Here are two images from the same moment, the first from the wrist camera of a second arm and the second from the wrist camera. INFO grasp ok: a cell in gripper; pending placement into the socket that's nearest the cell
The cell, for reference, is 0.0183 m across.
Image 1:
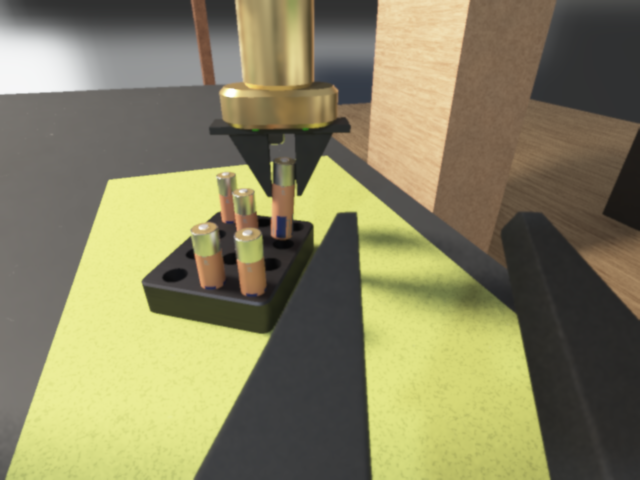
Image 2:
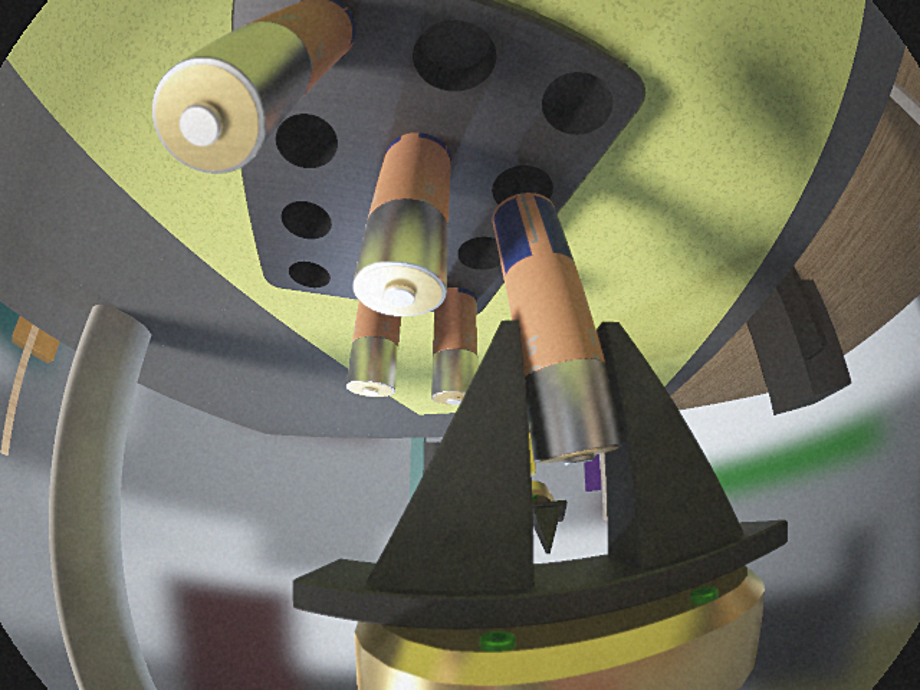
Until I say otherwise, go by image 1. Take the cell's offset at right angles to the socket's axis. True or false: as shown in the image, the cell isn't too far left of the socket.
False
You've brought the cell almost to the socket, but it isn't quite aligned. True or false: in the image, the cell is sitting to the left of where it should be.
True
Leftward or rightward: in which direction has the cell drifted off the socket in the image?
Leftward
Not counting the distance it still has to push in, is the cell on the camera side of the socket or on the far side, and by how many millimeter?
On the camera side, 1 mm.
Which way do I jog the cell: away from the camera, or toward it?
away
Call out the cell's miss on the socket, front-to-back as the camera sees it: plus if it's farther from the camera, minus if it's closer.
-1 mm
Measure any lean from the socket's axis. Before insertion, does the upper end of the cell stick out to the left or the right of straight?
right
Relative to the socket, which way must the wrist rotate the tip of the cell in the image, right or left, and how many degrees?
Right, 5 degrees
